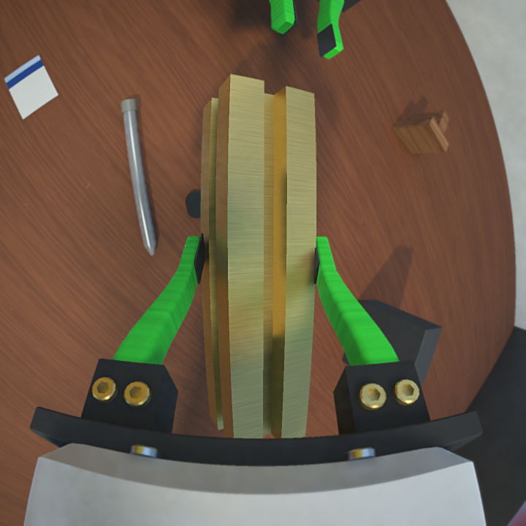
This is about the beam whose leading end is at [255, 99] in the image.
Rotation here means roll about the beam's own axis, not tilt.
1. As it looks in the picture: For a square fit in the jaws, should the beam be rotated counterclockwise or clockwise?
counterclockwise
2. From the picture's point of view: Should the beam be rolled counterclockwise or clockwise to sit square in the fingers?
counterclockwise
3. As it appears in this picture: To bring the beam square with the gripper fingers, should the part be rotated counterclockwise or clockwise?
counterclockwise
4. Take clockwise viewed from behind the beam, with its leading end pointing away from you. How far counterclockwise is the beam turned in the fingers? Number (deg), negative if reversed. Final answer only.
-26
